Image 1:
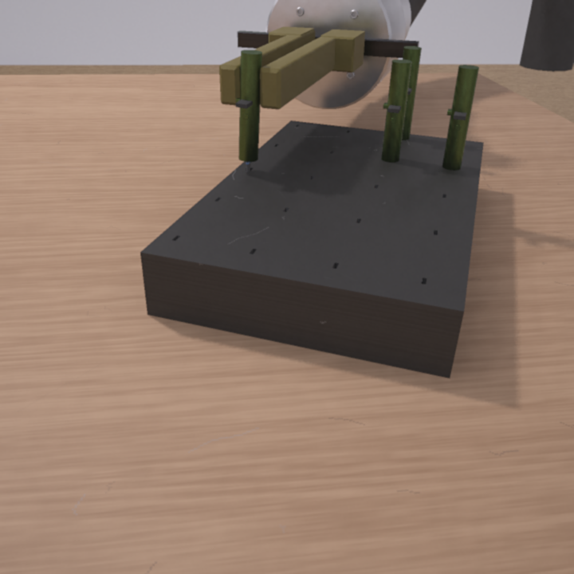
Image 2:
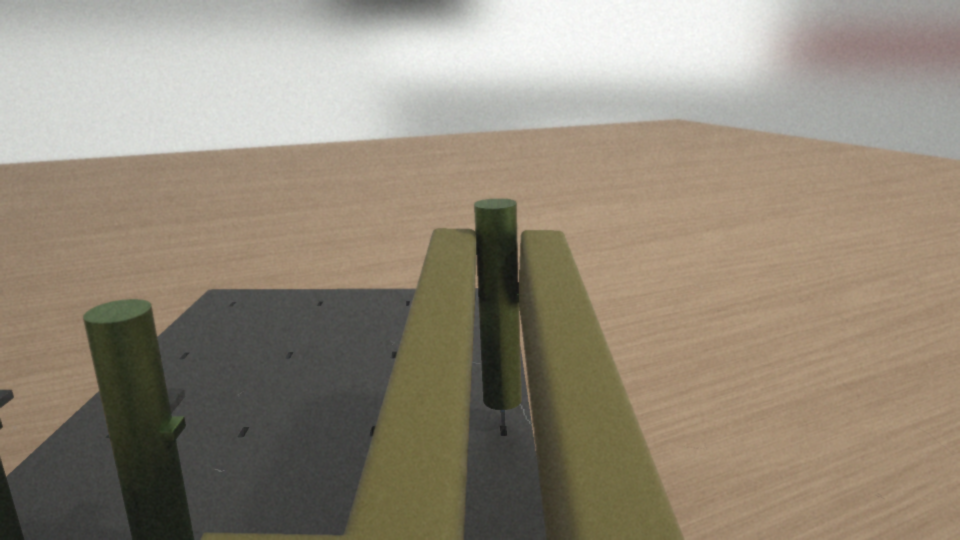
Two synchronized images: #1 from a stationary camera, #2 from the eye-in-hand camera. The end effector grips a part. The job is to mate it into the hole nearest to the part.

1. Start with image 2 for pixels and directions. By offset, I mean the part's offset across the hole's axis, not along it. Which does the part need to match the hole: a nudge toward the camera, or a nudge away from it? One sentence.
It needs a nudge toward the camera.
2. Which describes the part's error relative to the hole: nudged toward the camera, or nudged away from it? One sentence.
It's nudged away from the camera.
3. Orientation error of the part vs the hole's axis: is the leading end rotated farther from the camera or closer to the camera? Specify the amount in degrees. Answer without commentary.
0 degrees
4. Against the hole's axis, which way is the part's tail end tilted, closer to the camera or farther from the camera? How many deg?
0 degrees
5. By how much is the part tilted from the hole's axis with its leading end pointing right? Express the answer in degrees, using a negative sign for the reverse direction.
2
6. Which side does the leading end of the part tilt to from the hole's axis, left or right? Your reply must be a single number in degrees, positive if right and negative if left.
2
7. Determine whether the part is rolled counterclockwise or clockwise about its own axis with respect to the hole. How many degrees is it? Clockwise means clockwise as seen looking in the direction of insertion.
1 degree clockwise
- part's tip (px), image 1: (248, 171)
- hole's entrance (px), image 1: (250, 169)
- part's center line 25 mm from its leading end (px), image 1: (249, 120)
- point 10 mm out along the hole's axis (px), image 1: (250, 149)
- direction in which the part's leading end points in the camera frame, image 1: [-0.06, 0.85, 0.53]
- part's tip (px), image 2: (503, 422)
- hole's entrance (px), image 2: (503, 430)
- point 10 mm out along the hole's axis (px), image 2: (503, 394)
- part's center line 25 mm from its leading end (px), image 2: (499, 329)
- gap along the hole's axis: 0.2 mm
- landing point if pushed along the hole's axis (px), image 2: (503, 423)
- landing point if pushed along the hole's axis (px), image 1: (248, 171)
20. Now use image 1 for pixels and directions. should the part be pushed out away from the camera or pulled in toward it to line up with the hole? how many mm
pushed out away from the camera, 3.0 mm
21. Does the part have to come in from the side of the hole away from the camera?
No
